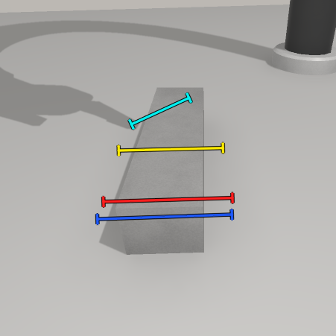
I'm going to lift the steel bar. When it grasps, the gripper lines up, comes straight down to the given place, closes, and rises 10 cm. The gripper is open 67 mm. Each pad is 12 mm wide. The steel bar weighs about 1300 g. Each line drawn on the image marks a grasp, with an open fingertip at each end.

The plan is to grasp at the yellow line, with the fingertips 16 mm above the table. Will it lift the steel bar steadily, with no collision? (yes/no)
yes
